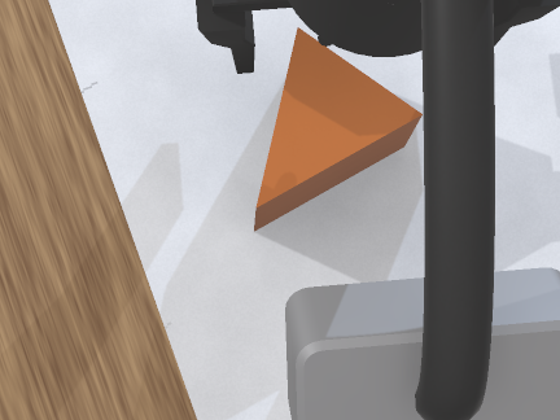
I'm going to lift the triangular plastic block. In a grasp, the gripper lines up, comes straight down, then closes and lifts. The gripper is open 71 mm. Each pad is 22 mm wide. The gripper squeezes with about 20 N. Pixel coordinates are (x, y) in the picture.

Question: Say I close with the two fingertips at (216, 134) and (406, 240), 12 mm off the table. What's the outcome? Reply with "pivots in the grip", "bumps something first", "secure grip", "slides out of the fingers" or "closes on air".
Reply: secure grip
